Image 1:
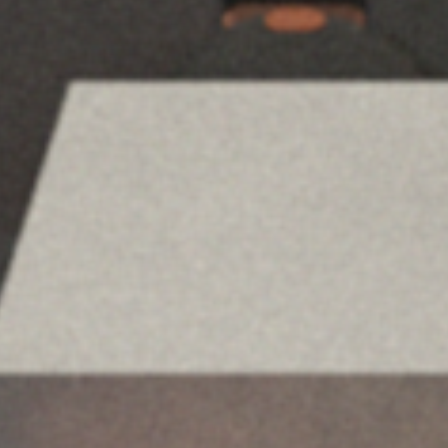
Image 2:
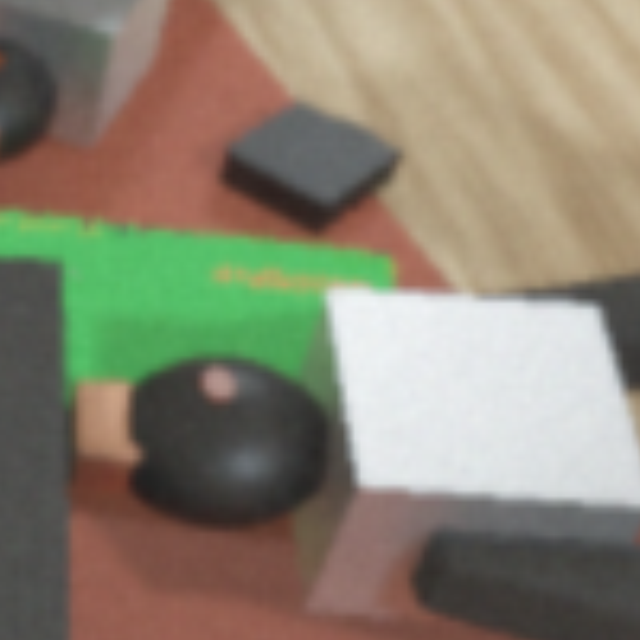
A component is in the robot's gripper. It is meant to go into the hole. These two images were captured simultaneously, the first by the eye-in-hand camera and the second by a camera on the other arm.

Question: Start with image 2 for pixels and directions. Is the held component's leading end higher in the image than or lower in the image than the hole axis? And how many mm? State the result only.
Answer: higher, 0.1 mm
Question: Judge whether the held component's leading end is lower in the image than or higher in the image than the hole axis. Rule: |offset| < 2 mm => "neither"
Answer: neither
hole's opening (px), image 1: (295, 26)
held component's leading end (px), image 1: (295, 36)
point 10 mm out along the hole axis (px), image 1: (295, 73)
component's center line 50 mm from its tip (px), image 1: (295, 388)
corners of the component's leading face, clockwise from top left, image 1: (228, 5), (361, 5), (360, 65), (230, 65)
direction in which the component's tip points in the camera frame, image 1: [0.00, -0.40, 0.92]
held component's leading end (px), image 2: (71, 432)
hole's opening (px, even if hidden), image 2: (52, 431)
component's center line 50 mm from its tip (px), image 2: (488, 461)
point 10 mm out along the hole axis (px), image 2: (134, 437)
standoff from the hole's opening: 2.3 mm
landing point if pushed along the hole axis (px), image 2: (52, 430)
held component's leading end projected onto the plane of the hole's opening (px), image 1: (295, 25)
